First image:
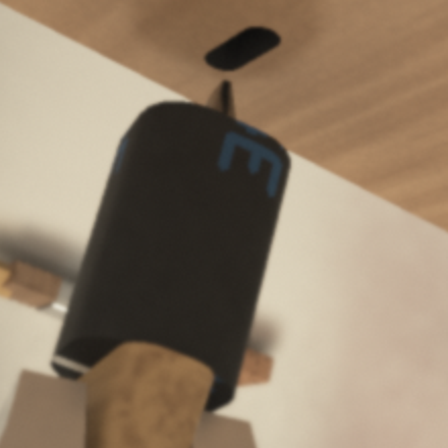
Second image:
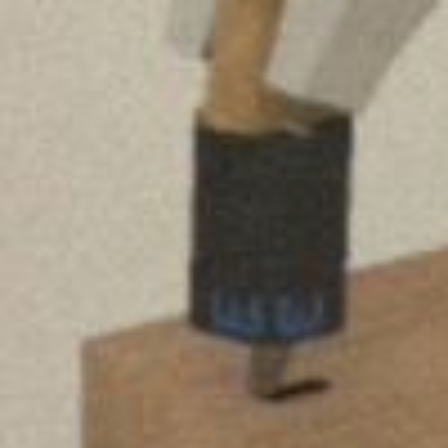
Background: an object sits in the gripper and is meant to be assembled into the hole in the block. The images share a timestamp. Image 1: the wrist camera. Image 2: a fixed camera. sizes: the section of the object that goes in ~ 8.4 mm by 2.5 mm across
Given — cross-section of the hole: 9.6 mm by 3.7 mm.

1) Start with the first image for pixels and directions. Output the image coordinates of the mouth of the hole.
(241, 49)
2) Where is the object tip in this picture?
(221, 89)
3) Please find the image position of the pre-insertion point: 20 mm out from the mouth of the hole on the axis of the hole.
(195, 247)
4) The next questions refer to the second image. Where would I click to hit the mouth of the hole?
(293, 390)
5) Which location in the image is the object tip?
(263, 395)
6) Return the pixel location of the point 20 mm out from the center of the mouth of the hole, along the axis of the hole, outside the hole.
(296, 223)
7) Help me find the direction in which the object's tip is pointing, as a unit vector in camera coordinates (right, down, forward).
[-0.03, 0.95, 0.31]
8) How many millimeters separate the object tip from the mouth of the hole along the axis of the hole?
1.4 mm
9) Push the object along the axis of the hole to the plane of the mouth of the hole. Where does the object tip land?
(263, 406)
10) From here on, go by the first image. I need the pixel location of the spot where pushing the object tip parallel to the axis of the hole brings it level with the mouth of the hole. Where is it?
(224, 77)
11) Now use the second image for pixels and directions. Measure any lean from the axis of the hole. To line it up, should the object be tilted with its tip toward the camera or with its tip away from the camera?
Tilt it 7° with its tip away from the camera.
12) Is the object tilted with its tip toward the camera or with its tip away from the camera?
It's tilted 7° with its tip toward the camera.
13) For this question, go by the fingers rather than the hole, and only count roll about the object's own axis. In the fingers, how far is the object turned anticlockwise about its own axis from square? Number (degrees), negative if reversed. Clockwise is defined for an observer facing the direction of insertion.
-1
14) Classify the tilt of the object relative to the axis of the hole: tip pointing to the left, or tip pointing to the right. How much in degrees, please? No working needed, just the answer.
left, 1°
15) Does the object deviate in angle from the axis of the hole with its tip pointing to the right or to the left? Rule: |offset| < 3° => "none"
none
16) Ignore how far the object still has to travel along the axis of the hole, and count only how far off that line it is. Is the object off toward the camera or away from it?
toward
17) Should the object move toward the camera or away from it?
away
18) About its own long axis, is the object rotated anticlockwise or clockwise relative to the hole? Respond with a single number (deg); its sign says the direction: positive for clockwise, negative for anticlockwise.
-11
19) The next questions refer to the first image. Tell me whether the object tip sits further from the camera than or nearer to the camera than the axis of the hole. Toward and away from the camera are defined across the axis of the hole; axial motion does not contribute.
further
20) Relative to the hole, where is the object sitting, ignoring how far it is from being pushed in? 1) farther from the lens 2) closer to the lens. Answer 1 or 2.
1
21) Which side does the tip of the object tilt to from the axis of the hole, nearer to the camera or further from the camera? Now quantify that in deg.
further, 7°
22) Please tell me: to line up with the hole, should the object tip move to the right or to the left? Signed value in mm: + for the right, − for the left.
1.0
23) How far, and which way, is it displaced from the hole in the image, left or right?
1.0 mm left
